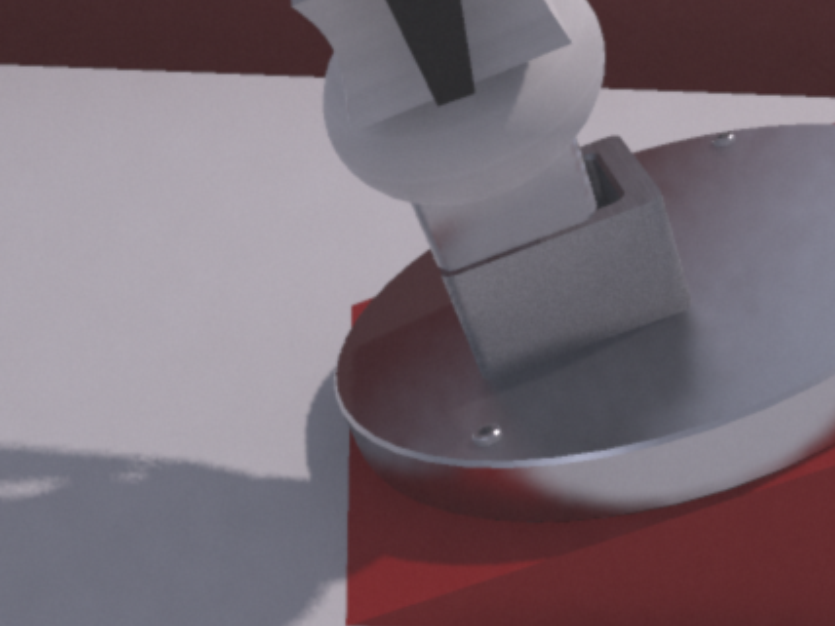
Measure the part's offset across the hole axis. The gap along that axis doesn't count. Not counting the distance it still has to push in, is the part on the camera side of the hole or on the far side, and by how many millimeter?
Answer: On the camera side, 19.0 mm.

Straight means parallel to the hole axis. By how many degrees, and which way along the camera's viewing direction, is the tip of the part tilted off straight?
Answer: 14° away from the camera

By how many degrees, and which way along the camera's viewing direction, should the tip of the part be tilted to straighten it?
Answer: 14° toward the camera

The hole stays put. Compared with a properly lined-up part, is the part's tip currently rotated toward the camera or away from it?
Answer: The tip is rotated 14° away from the camera.

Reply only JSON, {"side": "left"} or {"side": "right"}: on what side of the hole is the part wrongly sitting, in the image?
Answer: {"side": "left"}

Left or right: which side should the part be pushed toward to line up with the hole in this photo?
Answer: right
